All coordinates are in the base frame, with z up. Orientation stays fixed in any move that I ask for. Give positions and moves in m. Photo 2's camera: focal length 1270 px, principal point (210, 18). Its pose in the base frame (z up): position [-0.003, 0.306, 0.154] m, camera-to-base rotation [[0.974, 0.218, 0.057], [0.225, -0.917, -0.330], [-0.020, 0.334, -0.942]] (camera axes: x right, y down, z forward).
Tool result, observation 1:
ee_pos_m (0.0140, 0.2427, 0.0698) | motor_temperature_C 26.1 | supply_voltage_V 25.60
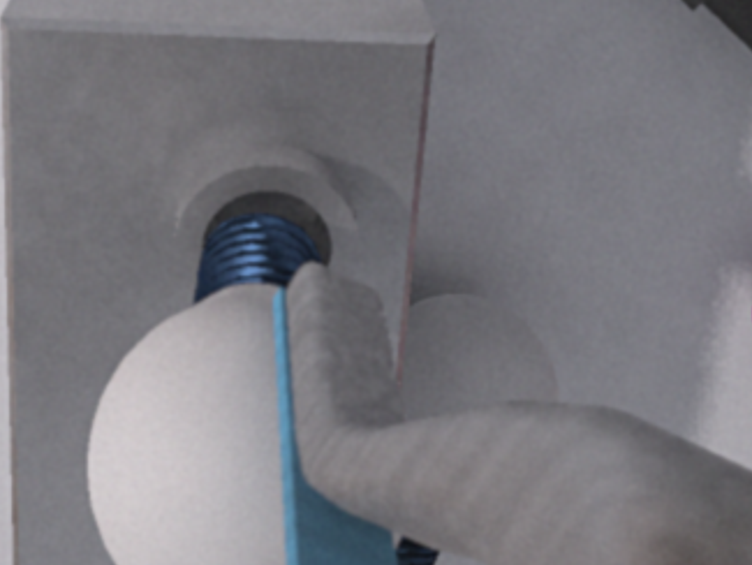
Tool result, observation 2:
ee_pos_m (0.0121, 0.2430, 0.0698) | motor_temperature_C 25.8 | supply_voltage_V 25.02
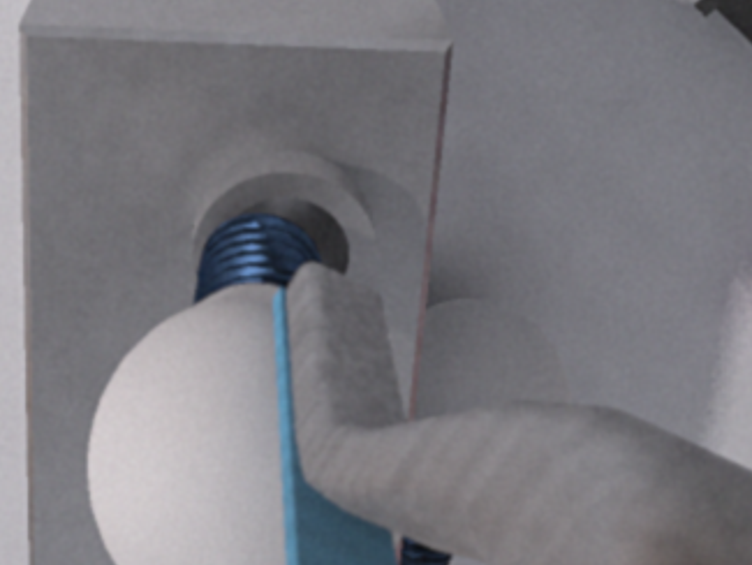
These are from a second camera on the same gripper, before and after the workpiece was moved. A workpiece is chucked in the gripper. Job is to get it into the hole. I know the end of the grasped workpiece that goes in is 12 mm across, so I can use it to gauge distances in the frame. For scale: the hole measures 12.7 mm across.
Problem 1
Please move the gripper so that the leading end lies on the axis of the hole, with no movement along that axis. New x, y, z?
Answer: (0.0144, 0.2439, 0.0698)
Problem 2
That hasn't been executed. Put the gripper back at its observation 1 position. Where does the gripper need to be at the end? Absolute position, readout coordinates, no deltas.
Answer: (0.0140, 0.2427, 0.0698)
